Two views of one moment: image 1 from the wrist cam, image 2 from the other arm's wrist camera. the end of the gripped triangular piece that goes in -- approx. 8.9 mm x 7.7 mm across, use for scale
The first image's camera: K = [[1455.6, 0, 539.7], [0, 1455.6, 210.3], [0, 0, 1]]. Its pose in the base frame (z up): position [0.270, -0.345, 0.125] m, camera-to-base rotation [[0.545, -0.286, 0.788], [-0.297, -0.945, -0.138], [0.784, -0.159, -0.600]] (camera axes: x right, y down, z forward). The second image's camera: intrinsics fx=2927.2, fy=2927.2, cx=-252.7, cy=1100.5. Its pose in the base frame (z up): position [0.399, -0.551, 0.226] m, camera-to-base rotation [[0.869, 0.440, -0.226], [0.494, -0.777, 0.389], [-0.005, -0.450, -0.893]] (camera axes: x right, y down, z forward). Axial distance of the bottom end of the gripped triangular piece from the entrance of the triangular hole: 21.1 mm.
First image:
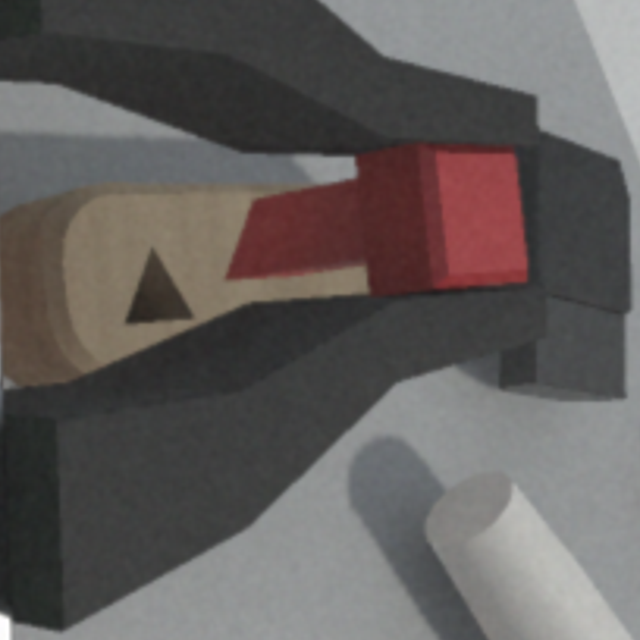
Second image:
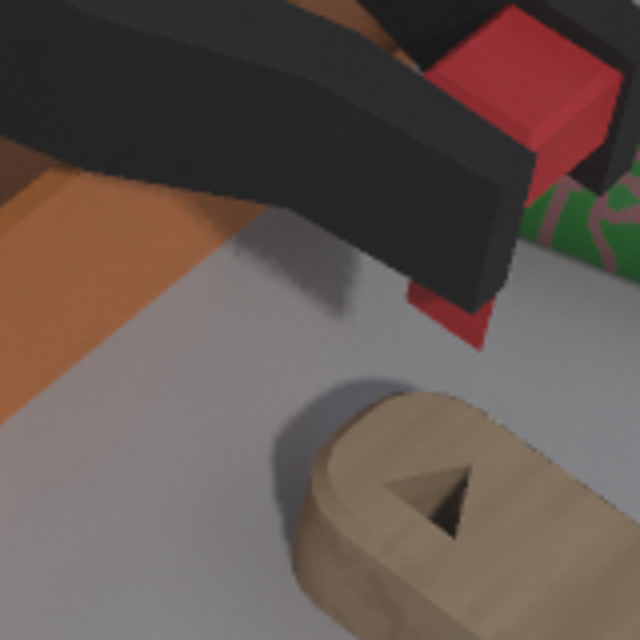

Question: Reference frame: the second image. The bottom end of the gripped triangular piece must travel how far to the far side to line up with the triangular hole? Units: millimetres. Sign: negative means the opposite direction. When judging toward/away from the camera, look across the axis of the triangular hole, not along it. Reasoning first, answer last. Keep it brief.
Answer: The second image: tip at (461, 311), triangular hole at (435, 495)
The first image: tip at (257, 252), triangular hole at (157, 296)
Let g be the gap along the axis, d the offset away from the second image's camera, and s the offset to the right in the second image
s ≈ -2.9 mm
In the second image it looks 16.3 mm out along the axis: 0.64 g + 0.76 d + 0.01 s = 16.3
In the first image it looks 9.9 mm out along the axis: 0.62 g - 0.27 d + 0.74 s = 9.9
Solving: g = 21.1 mm, d = 3.7 mm
=> -3.7
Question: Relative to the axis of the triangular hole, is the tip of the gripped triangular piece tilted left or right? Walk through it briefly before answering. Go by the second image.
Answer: Tip at (461, 311)
20 mm back along its center line: (501, 148)
If it were straight, that would be at (511, 148)
The difference has a component of 8.9 px left
At about 11.93 px/mm, that's 8.9 / 11.93 = 0.7 mm
Its rear end leans asin(0.7 / 20) = 2° that way, so its tip points right
=> right
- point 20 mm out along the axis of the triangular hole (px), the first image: (285, 271)
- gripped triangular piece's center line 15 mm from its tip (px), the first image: (366, 233)
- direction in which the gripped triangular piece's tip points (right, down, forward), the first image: [-0.77, 0.13, 0.62]
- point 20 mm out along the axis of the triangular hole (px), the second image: (481, 355)
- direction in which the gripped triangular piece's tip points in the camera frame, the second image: [0.04, 0.45, 0.89]
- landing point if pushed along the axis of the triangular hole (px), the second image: (415, 460)
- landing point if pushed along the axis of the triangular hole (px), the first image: (123, 280)
